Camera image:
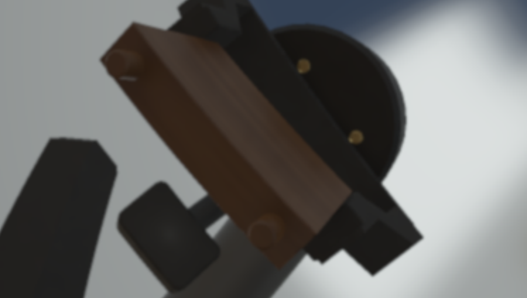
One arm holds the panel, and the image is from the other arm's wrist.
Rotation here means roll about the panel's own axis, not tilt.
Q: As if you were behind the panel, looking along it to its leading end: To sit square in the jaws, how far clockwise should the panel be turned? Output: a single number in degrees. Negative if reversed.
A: -7

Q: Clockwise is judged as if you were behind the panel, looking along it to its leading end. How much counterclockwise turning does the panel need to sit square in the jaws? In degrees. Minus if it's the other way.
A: 7

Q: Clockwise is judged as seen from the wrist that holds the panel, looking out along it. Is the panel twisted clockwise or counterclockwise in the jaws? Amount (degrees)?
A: 7° clockwise

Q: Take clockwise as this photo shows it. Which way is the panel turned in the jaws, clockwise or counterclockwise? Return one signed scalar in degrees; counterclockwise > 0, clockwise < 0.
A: 7
